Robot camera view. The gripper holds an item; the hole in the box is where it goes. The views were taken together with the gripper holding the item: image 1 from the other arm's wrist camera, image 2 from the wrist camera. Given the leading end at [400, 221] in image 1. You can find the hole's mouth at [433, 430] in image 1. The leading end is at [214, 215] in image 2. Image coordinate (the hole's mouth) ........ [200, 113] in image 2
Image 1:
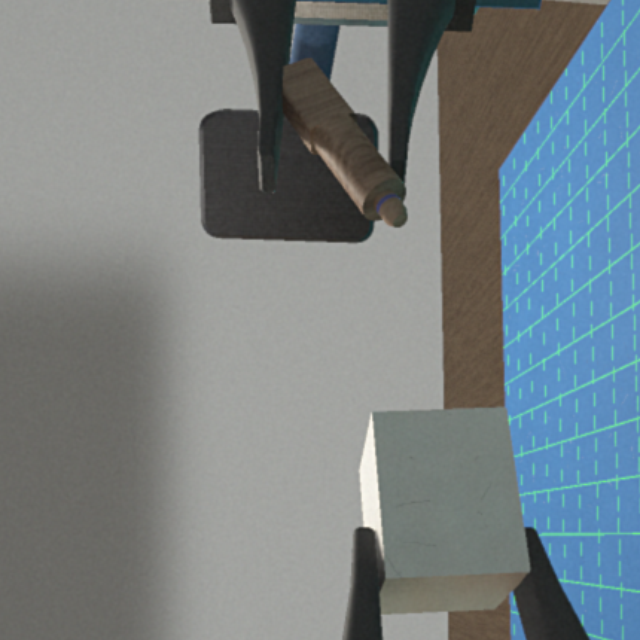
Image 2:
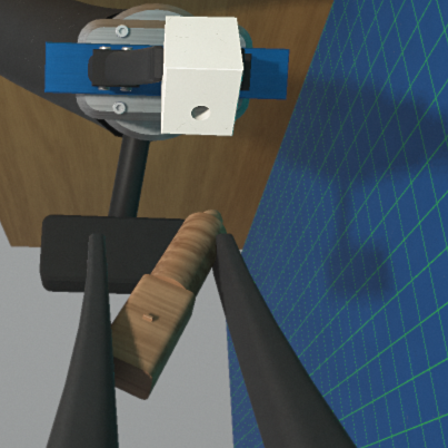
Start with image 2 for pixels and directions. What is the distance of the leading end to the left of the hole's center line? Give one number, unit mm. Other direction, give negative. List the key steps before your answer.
Leading end at [214, 215], hole at [200, 113]
Gap along the axis ≈ 42.3 mm
Pushed straight in, it lands at [205, 82]
Its miss has a component of 6.6 px to the right
Scale that way ≈ 4.21 px/mm
Offset = 6.6 / 4.21 = 1.6 mm
Final answer: -1.6
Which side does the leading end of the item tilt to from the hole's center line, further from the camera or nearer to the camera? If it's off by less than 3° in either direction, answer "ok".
Further
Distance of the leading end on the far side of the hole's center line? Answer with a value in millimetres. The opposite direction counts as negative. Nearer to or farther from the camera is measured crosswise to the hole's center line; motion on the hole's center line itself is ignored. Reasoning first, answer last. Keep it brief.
Image 2: leading end at [214, 215], hole at [200, 113]
Image 1: leading end at [400, 221], hole at [433, 430]
Let g be the gap along the axis, d the offset away from image 2's camera, and s the offset to the right in image 2
s ≈ 1.6 mm
In image 2 it looks 19.7 mm out along the axis: 0.64 g + 0.77 d - 0.01 s = 19.7
In image 1 it looks 35.2 mm out along the axis: 0.92 g + 0.37 d - 0.13 s = 35.2
Solving: g = 42.3 mm, d = -9.6 mm
Final answer: -9.6
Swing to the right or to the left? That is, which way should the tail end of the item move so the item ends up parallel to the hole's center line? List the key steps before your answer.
Leading end at [214, 215]
30 mm back along its center line: [155, 315]
If it were straight, that would be at [223, 354]
The difference has a component of 65.3 px to the left
At about 6.32 px/mm, that's 65.3 / 6.32 = 10.3 mm
Its tail end leans asin(10.3 / 30) = 20° that way, so its leading end points to the right
Final answer: Right
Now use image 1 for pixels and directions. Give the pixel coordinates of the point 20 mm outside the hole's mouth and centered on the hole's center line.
[419, 306]
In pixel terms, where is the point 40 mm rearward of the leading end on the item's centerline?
[299, 88]
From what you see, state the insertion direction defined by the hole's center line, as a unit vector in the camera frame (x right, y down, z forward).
[0.06, 0.93, -0.37]
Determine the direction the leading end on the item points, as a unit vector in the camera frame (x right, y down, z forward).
[0.43, 0.75, -0.49]
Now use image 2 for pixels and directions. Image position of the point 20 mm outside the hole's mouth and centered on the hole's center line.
[204, 169]
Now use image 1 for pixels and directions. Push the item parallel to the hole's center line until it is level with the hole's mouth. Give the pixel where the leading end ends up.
[425, 456]
